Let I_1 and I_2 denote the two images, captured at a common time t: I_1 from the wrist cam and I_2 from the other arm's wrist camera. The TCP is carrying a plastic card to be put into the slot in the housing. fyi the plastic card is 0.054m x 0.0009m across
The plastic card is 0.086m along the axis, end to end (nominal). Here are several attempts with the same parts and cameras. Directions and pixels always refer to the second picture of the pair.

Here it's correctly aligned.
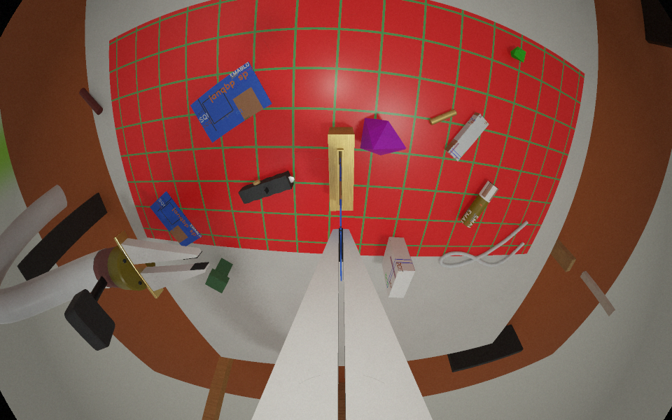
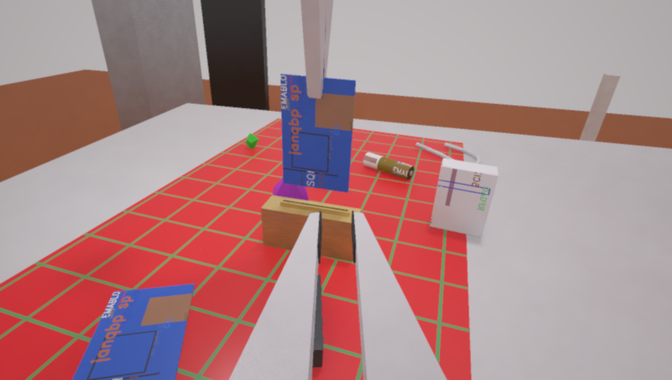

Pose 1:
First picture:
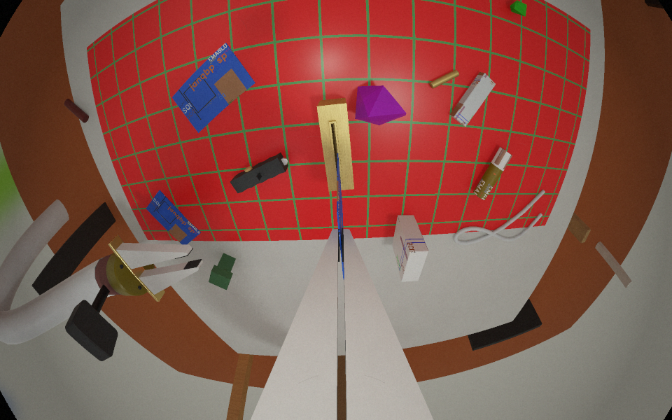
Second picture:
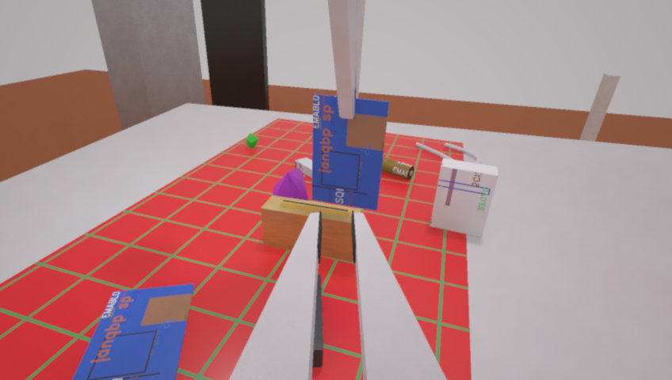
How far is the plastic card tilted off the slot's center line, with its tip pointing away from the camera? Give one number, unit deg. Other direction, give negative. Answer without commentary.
0

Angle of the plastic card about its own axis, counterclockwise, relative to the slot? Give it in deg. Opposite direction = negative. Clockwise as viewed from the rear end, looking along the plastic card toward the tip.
-2

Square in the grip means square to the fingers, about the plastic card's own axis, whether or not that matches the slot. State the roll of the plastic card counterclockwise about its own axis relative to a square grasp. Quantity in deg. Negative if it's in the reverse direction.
4

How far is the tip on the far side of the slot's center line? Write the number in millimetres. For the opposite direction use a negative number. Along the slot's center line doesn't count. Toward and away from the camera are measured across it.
-4.6

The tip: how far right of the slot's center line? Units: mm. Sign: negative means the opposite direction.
23.4
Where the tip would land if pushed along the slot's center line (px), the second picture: (343, 209)
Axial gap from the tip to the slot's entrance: 4.0 mm

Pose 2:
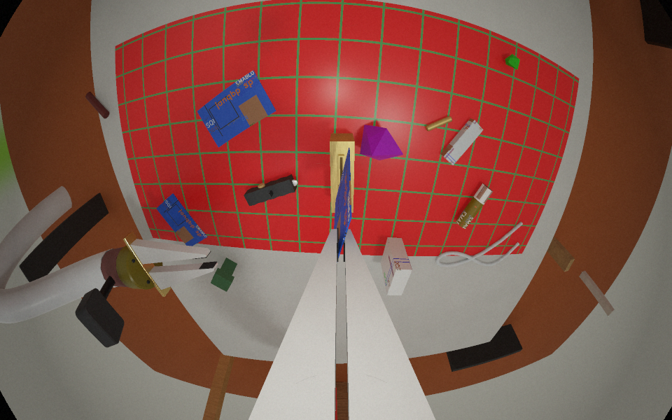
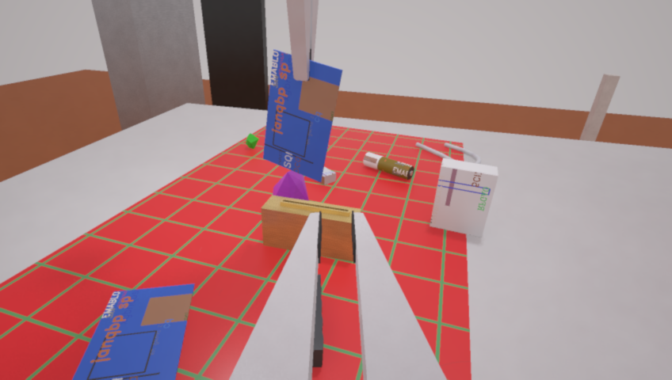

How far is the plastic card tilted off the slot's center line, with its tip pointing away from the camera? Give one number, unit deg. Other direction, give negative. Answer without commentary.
4

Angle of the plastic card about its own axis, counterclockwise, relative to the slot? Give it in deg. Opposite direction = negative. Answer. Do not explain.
-12

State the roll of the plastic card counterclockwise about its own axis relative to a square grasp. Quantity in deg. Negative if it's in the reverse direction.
-12

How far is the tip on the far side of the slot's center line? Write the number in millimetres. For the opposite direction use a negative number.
6.7

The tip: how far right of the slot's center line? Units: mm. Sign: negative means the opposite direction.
-19.1
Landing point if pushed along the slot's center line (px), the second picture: (291, 201)
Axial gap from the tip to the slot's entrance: 28.5 mm

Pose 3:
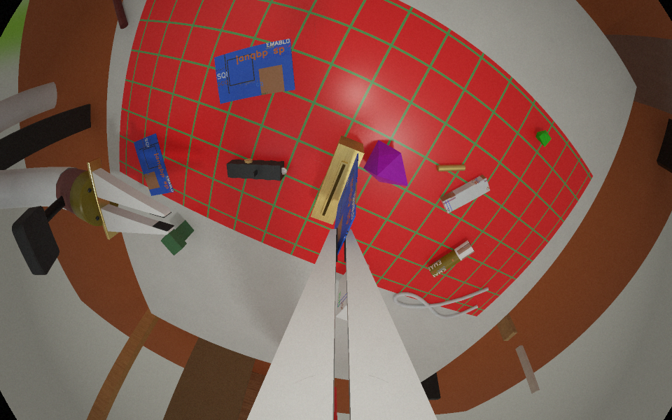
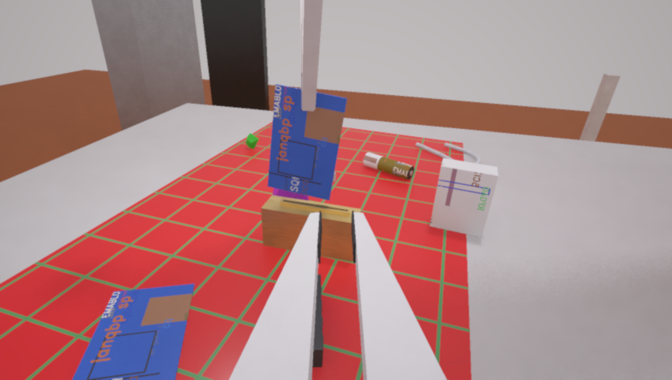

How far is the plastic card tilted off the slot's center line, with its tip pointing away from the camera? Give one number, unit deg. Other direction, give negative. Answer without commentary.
1

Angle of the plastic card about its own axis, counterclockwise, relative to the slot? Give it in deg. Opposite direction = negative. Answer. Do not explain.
3

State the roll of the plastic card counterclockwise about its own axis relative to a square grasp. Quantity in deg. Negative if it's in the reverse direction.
-18

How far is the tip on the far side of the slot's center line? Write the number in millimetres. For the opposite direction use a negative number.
12.4

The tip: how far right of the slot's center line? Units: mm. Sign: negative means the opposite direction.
-13.8
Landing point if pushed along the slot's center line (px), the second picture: (298, 198)
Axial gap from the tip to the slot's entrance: 4.6 mm

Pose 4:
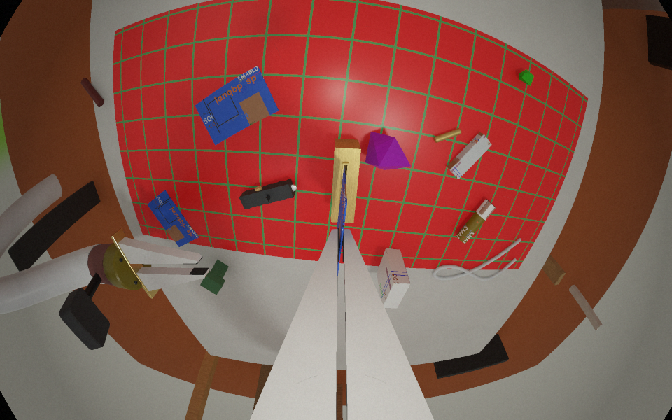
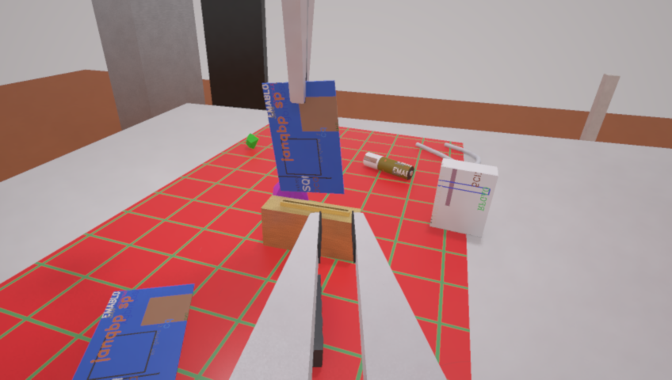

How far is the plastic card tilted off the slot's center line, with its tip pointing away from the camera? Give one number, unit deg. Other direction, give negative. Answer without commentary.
-1

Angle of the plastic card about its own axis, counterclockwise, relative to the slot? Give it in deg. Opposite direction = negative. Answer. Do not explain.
-3

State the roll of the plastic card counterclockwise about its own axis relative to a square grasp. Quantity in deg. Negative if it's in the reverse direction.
-6

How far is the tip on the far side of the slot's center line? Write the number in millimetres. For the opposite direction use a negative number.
-2.4

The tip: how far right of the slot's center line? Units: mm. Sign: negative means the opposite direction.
-2.8
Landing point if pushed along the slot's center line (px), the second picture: (311, 206)
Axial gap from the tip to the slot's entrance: 13.3 mm
